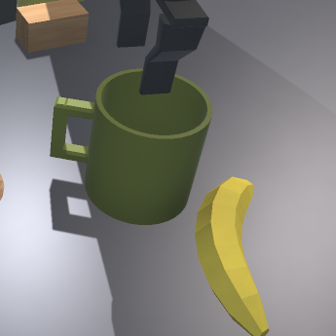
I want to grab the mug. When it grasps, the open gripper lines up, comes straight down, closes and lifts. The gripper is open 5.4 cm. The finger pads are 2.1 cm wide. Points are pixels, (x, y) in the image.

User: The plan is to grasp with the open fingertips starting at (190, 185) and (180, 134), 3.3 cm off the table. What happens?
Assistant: A finger hits the mug on the way in.
